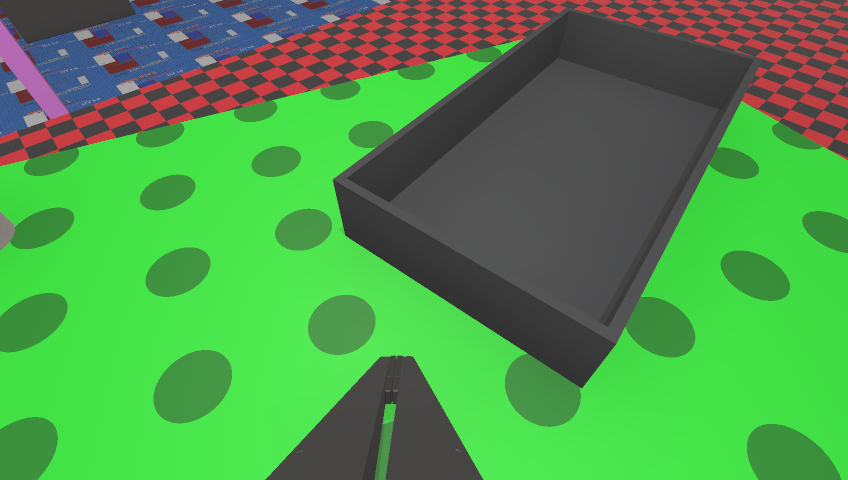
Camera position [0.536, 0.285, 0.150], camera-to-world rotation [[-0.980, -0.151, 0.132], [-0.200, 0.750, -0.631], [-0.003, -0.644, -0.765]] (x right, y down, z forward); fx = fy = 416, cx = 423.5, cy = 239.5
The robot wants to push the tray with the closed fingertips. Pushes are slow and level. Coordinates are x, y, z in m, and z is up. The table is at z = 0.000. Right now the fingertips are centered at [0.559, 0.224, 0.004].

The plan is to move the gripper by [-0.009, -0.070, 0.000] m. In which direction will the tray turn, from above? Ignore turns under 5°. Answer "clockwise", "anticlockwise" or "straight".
clockwise
